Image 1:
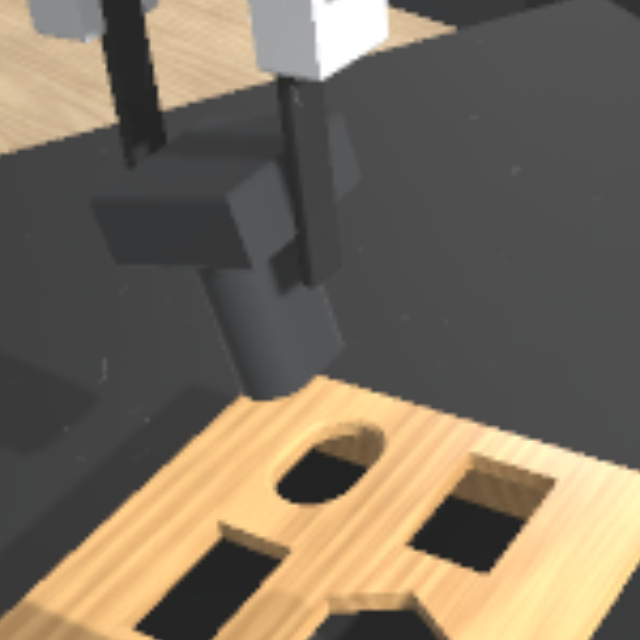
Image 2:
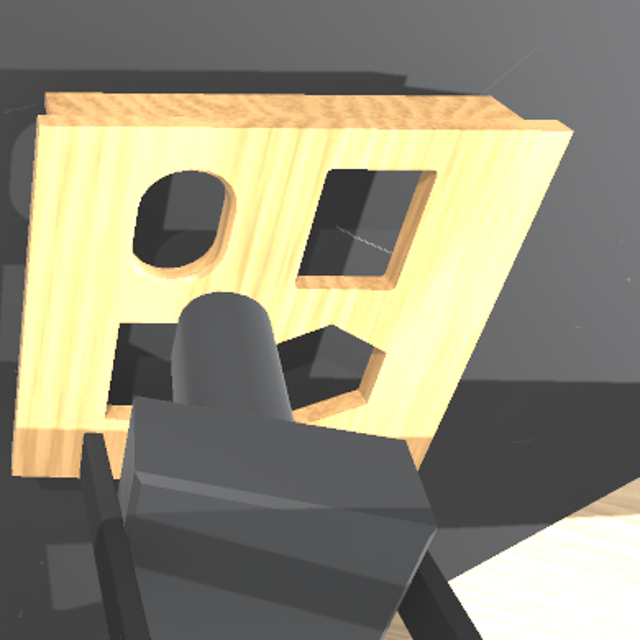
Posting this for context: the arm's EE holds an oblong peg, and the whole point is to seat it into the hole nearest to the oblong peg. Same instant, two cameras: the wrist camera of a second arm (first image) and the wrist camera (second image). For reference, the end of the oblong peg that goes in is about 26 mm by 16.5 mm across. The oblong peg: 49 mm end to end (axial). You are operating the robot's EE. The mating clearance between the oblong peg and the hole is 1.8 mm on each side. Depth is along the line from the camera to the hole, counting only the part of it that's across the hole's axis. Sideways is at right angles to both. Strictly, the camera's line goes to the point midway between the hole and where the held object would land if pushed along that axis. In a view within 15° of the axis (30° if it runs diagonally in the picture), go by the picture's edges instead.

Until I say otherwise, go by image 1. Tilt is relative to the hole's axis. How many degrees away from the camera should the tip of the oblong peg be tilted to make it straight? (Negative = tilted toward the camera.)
8°
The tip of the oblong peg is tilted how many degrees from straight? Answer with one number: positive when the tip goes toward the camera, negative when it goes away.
+8°
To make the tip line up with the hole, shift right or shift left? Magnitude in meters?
right, 0.0035 m
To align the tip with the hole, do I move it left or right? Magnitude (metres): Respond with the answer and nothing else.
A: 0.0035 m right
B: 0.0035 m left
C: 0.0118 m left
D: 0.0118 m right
A
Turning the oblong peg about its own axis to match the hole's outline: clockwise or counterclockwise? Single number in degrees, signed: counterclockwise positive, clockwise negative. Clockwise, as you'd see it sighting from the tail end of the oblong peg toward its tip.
0
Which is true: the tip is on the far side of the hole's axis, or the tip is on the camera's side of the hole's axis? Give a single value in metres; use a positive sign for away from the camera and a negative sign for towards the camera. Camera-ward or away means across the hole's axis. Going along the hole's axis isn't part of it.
-0.0044
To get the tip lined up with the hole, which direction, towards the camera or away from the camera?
away
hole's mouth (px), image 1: (326, 459)
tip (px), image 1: (293, 366)
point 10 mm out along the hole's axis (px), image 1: (320, 425)
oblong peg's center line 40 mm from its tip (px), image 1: (229, 195)
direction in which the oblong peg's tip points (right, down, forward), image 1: [0.27, 0.81, 0.52]
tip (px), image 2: (219, 344)
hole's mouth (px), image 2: (181, 229)
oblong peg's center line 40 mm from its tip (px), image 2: (245, 531)
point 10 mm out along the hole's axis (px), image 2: (193, 257)
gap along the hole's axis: 0.0302 m
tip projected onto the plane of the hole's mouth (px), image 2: (179, 249)
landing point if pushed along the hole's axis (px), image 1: (313, 474)
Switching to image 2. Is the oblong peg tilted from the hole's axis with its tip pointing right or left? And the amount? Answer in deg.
right, 10°
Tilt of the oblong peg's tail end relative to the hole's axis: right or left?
left
